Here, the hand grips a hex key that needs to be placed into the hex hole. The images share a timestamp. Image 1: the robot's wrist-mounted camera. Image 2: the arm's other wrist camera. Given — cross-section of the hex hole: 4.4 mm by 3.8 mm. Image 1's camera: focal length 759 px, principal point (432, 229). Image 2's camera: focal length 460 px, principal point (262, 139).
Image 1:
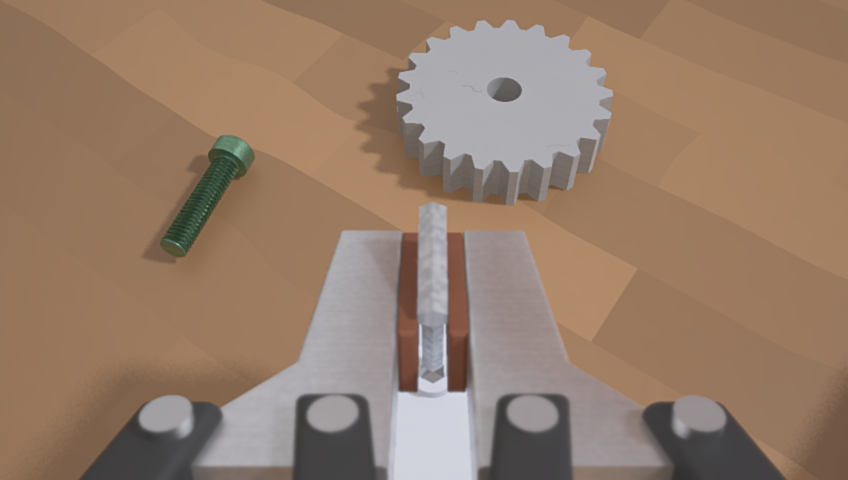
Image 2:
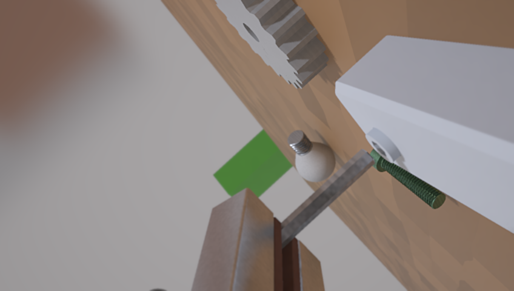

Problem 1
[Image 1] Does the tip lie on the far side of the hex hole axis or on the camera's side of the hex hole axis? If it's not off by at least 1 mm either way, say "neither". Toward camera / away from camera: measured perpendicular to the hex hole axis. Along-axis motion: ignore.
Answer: neither

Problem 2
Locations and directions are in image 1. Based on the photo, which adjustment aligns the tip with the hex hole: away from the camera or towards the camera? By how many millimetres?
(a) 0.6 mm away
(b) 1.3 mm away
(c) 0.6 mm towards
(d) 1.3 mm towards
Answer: c
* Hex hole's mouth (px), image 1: (432, 371)
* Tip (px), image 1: (432, 361)
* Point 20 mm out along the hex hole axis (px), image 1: (432, 310)
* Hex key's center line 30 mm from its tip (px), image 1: (432, 259)
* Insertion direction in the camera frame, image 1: [0.00, 0.59, 0.81]
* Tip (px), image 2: (369, 155)
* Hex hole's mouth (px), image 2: (379, 148)
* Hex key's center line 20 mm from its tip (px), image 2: (294, 223)
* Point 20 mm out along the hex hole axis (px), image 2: (304, 217)
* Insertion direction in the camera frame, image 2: [0.74, -0.67, 0.02]
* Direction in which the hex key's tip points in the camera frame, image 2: [0.74, -0.67, 0.02]
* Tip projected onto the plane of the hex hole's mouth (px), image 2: (377, 147)
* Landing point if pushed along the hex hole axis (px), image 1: (432, 367)
